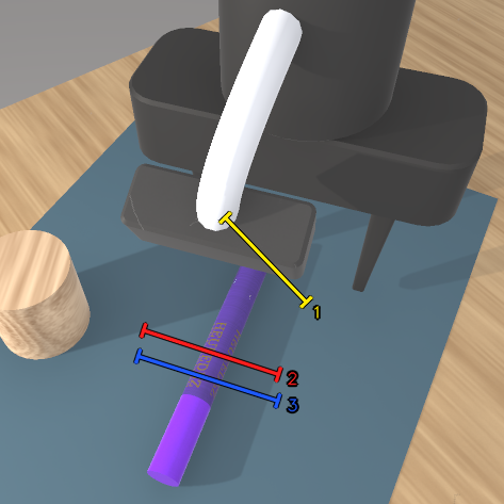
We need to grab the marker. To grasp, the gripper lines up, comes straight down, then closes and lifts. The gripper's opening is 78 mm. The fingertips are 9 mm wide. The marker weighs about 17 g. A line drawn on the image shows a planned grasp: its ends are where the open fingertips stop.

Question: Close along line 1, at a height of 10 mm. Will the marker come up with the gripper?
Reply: No.
